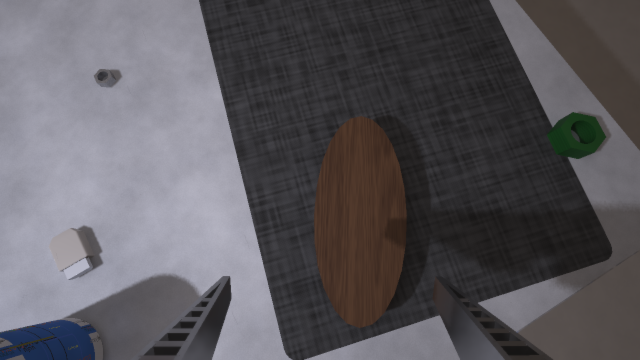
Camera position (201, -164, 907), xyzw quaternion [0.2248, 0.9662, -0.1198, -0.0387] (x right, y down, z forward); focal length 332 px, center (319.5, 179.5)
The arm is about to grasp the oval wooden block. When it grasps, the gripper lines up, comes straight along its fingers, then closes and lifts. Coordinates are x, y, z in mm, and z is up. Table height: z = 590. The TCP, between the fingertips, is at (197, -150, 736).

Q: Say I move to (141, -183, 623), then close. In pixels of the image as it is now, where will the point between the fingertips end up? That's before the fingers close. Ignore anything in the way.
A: (365, 213)

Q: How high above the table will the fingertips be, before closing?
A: 33 mm

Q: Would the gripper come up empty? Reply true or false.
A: false

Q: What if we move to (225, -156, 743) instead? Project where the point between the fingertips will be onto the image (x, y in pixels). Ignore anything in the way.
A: (273, 305)
